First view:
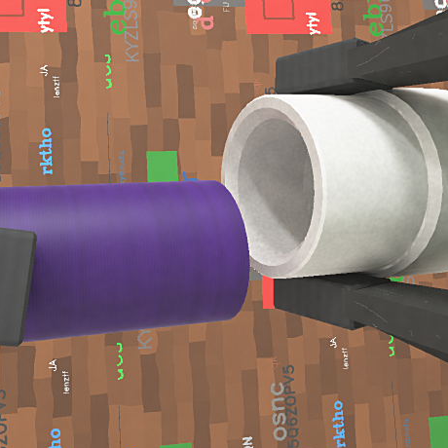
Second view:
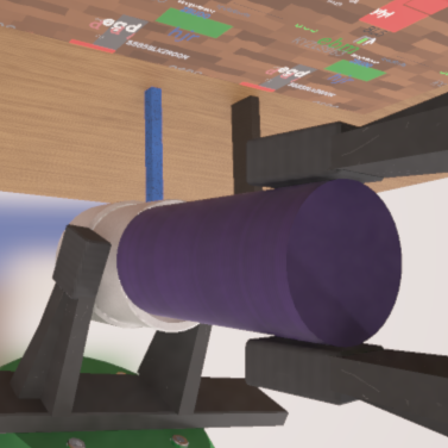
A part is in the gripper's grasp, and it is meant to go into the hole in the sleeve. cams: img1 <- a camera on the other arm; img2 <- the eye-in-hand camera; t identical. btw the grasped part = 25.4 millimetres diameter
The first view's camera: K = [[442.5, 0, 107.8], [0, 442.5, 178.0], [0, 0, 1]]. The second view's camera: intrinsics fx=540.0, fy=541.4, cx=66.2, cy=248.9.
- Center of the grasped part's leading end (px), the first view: (213, 248)
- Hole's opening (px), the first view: (262, 186)
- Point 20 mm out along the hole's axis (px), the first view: (161, 190)
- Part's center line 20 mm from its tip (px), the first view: (107, 256)
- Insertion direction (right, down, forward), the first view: [0.98, -0.03, 0.22]
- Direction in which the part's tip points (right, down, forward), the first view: [0.98, -0.03, 0.22]
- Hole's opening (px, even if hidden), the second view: (176, 265)
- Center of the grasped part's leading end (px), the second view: (163, 260)
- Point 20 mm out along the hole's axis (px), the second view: (230, 266)
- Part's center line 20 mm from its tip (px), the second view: (222, 261)
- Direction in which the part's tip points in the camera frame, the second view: [-0.42, 0.01, 0.91]
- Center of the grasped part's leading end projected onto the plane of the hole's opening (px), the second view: (139, 260)
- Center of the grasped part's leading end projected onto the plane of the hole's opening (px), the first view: (263, 245)

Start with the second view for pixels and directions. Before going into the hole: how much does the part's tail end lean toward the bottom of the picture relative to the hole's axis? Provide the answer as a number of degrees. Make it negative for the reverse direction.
0

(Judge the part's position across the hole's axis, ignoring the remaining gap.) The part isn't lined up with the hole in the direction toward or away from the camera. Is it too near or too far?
Too near

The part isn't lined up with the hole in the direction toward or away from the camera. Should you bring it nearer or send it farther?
Farther

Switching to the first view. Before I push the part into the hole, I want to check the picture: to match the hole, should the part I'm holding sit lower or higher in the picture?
higher
